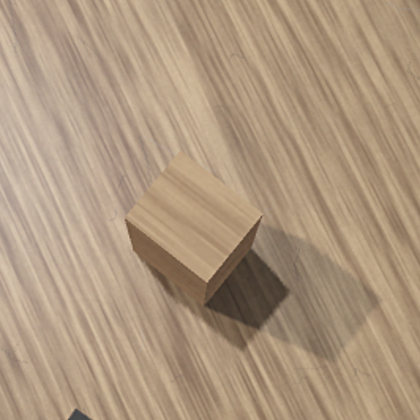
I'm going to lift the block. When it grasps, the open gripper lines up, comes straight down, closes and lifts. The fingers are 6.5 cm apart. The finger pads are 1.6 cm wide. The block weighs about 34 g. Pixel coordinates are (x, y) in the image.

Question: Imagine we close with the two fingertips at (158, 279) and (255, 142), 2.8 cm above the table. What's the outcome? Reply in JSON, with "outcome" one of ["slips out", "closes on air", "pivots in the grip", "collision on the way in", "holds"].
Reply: {"outcome": "holds"}
